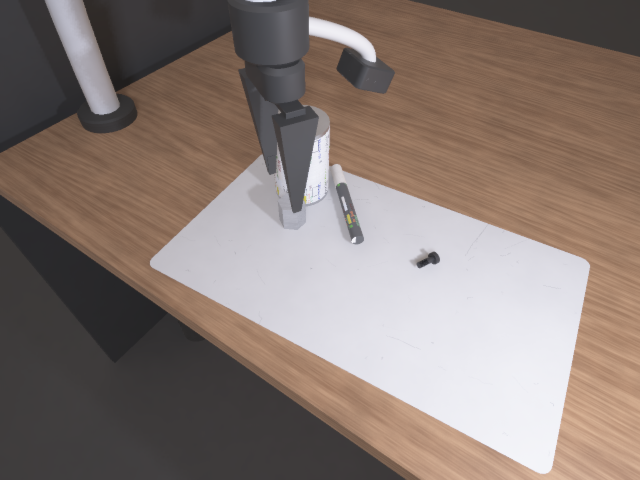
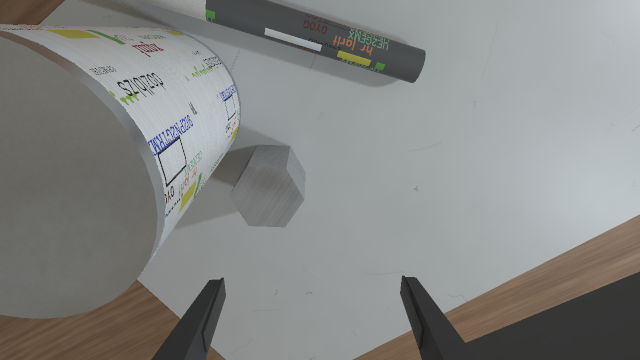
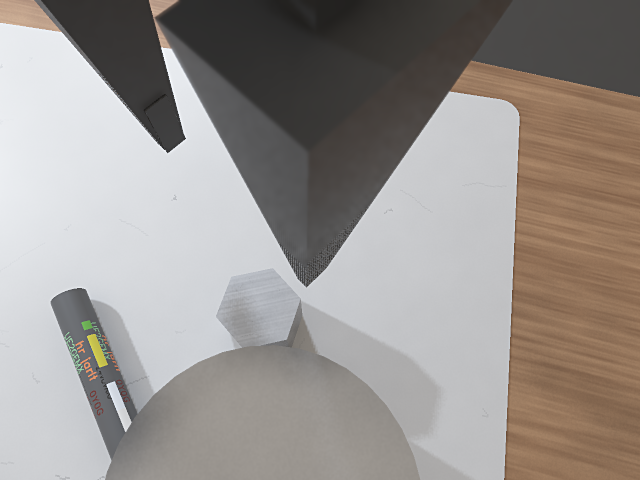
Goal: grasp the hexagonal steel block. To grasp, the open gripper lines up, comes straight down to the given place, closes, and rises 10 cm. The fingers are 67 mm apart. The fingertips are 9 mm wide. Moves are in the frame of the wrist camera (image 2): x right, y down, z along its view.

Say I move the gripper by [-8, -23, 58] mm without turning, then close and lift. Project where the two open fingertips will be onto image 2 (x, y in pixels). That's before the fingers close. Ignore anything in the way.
[238, 211] and [361, 210]

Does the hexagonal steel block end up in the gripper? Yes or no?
No
